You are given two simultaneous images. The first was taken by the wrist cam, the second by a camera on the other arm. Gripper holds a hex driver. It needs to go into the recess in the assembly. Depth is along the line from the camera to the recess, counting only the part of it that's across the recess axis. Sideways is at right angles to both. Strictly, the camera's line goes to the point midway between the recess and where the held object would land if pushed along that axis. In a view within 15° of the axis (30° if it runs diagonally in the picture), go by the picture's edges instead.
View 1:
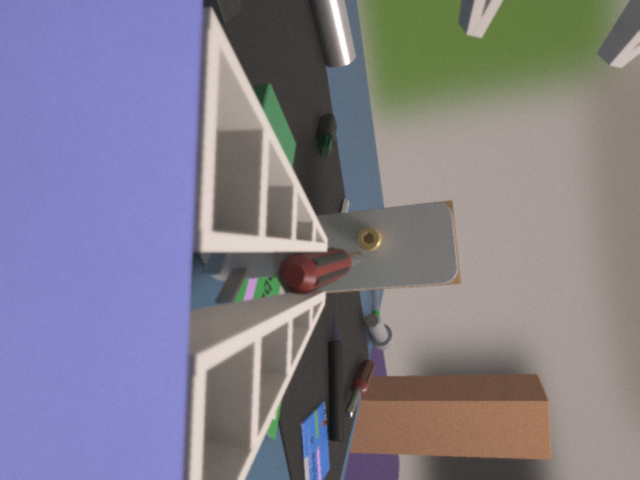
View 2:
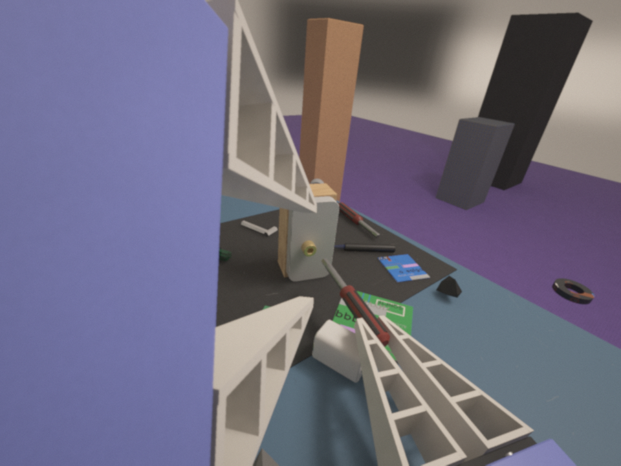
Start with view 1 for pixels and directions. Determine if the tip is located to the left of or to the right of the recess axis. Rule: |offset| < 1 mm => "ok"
Left

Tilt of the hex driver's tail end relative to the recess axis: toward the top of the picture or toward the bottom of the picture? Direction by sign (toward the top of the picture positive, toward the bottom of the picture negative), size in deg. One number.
-3.7

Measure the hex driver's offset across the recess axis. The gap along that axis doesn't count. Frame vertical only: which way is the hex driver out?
Toward the bottom

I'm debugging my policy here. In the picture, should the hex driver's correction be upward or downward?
Upward

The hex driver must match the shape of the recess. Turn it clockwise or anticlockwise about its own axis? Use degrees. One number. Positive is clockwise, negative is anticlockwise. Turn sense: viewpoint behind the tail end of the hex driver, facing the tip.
-7.3

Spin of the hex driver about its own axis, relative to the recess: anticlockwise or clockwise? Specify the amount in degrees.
7.3° clockwise

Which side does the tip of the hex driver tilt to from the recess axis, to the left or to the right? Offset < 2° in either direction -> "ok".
ok

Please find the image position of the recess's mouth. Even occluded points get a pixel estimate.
(368, 238)

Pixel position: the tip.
(358, 256)

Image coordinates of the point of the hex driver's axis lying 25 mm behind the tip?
(348, 259)

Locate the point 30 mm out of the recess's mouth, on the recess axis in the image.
(359, 235)

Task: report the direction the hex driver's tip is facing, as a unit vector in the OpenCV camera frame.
[0.29, -0.02, 0.96]

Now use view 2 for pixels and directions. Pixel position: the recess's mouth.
(310, 251)

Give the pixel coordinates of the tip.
(324, 260)

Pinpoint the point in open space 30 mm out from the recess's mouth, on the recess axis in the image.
(320, 268)

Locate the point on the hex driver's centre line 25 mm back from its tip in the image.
(335, 275)

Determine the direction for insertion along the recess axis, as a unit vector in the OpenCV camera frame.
[-0.32, -0.49, 0.81]

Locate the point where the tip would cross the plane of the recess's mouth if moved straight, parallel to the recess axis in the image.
(319, 253)

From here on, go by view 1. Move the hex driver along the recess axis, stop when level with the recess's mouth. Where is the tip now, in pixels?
(361, 257)

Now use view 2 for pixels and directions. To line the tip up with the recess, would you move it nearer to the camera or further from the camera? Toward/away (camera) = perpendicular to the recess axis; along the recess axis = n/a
Nearer

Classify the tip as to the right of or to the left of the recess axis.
Right

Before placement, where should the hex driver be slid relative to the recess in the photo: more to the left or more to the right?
It should be slid more to the left.
